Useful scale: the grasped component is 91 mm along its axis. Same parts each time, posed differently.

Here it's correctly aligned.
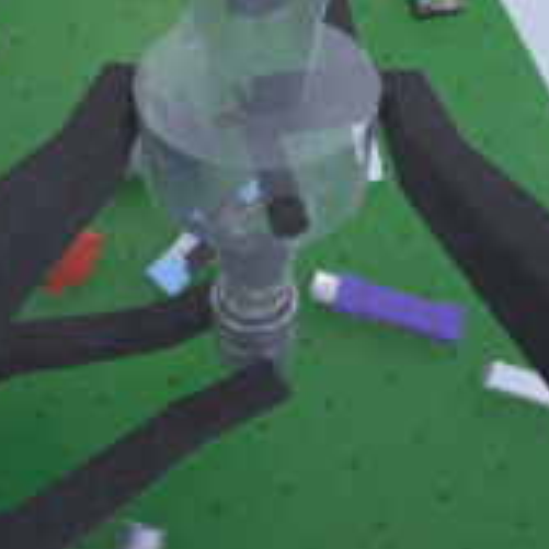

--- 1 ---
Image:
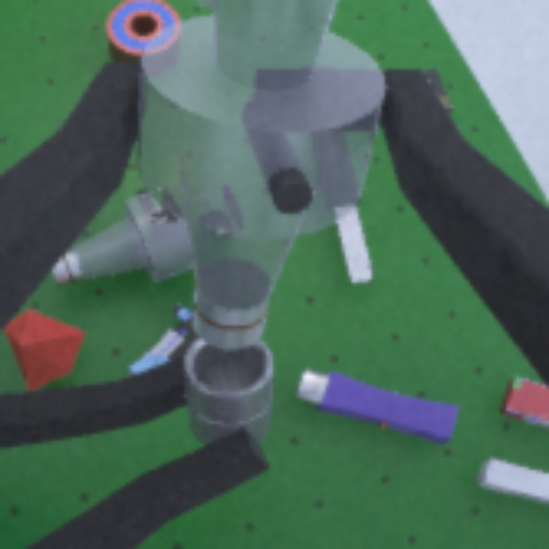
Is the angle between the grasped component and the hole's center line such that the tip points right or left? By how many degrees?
Left, 6°
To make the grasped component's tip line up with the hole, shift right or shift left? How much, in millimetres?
0.0 mm
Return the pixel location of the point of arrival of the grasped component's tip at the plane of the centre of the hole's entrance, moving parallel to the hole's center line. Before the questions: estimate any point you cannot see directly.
(228, 354)
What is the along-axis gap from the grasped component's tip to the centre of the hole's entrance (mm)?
10.2 mm

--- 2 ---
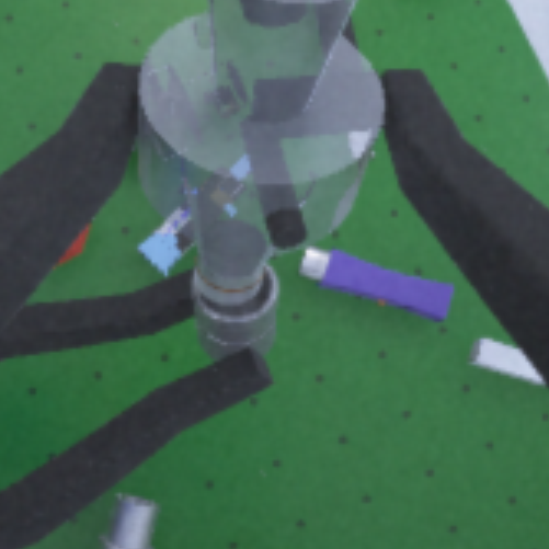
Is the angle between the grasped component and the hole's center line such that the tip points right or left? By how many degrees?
Left, 6°
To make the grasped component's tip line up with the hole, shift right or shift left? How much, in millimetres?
Right, 1.5 mm
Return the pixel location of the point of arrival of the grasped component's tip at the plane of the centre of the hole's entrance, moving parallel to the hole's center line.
(228, 280)
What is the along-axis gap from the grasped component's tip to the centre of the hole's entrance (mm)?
1.4 mm

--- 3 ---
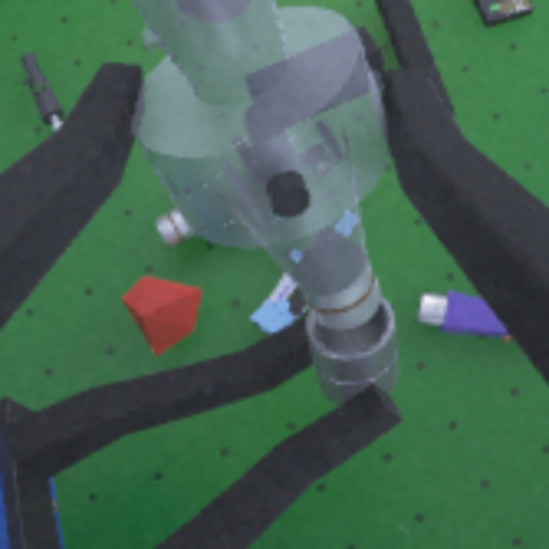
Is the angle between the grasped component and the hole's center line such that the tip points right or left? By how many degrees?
Right, 10°
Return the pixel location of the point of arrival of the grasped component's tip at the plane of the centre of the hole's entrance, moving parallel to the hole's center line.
(349, 315)
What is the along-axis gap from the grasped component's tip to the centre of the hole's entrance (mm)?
4.8 mm

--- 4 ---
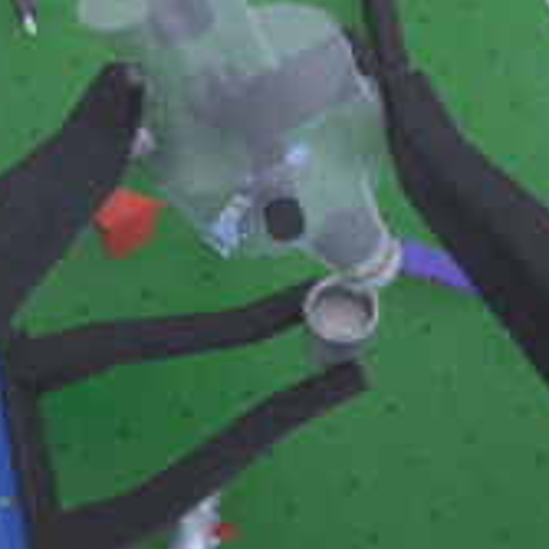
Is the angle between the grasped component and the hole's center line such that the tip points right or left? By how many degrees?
Right, 28°
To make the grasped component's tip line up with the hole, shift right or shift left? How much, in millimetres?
Left, 3.9 mm
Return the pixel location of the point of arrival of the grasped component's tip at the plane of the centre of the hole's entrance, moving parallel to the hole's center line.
(354, 321)
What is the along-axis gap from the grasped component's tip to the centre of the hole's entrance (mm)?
31.6 mm

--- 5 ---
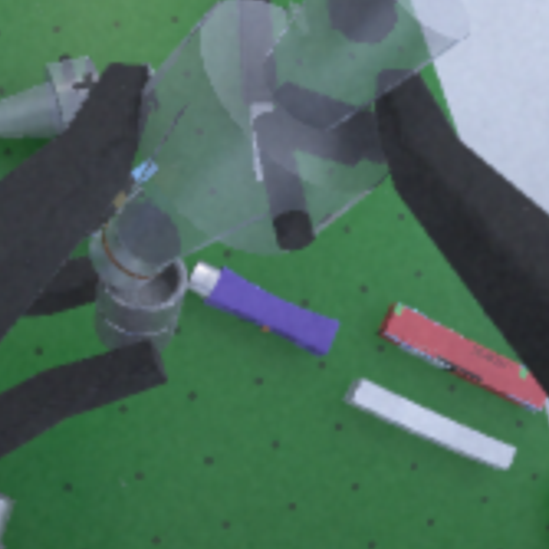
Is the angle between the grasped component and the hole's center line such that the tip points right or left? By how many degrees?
Left, 24°
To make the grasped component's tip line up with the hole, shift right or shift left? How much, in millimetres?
Right, 5.6 mm
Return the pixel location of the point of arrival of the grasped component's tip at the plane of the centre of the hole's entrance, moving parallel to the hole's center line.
(118, 267)
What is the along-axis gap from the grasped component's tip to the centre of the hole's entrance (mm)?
3.0 mm
